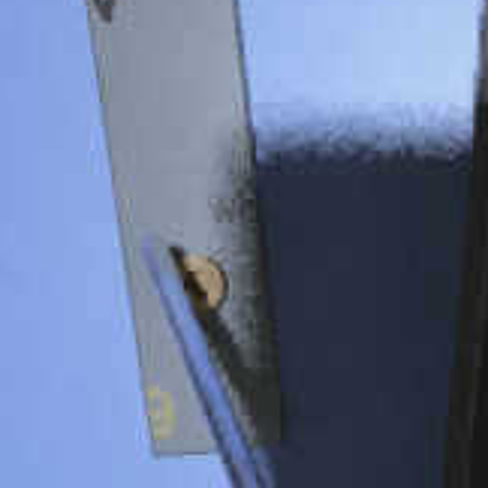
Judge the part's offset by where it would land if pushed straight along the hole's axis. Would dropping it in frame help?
Yes
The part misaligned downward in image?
No
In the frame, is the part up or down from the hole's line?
It's up from the line in the frame.
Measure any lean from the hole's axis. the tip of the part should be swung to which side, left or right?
right
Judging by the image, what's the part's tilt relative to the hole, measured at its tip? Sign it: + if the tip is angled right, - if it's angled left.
-18°
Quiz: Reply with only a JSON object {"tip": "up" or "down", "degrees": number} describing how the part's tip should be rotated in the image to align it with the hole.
{"tip": "down", "degrees": 28}
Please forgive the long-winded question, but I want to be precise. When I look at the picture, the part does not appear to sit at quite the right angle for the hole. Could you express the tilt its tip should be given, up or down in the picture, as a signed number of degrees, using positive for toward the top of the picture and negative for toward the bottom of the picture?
-28°
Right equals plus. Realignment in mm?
2.4 mm
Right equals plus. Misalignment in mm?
-2.4 mm
